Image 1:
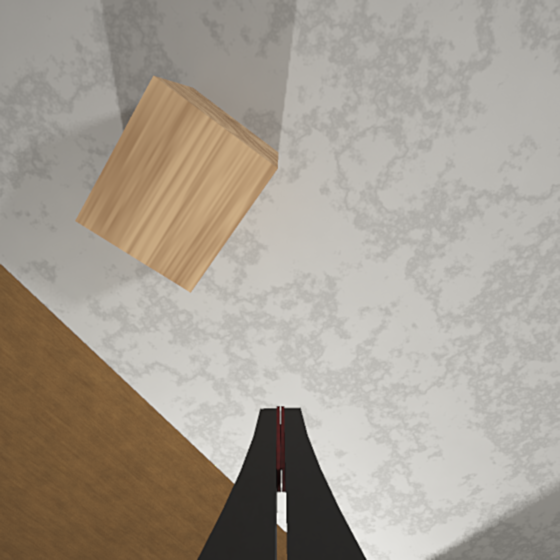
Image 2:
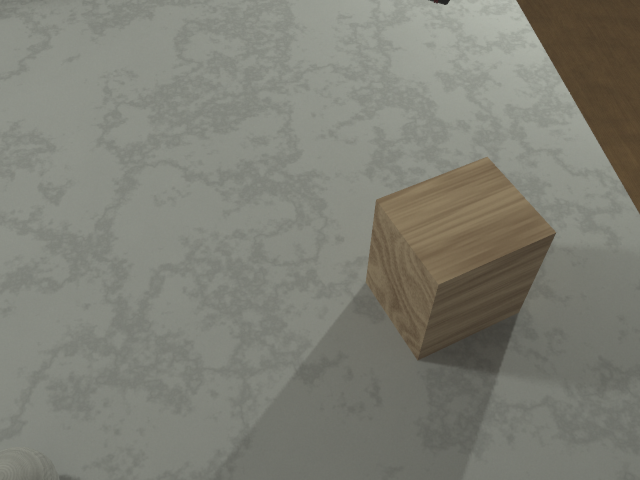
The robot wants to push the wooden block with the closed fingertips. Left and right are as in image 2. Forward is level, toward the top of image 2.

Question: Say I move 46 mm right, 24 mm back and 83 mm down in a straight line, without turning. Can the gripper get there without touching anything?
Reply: Yes.
